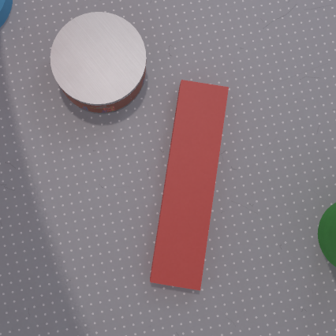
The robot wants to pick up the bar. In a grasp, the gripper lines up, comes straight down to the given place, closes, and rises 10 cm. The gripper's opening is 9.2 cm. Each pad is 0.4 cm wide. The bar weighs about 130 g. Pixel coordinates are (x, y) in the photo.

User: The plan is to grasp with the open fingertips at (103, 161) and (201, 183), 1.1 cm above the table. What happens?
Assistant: A finger hits the bar on the way in.
